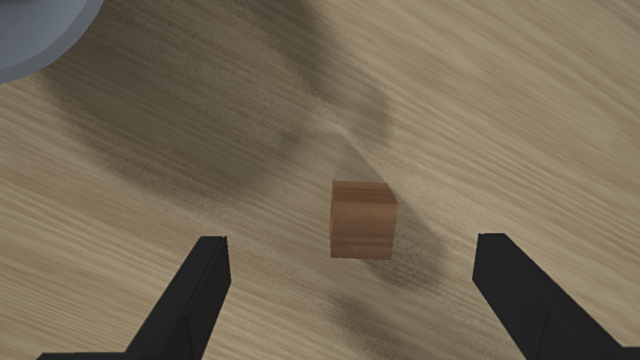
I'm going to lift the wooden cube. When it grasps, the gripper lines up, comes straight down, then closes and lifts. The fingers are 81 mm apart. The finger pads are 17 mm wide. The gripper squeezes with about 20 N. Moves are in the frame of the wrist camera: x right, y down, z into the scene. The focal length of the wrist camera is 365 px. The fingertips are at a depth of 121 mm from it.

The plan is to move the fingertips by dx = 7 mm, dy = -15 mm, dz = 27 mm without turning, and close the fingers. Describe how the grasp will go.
It's held firmly, and lifts cleanly.

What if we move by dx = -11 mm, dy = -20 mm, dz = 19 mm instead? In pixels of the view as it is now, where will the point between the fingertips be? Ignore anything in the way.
(317, 194)

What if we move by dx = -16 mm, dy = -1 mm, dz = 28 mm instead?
(306, 241)

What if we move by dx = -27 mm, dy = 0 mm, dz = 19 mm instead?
(277, 247)

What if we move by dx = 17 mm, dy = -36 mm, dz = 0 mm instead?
(404, 149)

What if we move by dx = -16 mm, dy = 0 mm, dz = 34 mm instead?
(306, 241)

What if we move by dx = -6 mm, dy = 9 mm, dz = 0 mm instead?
(333, 286)
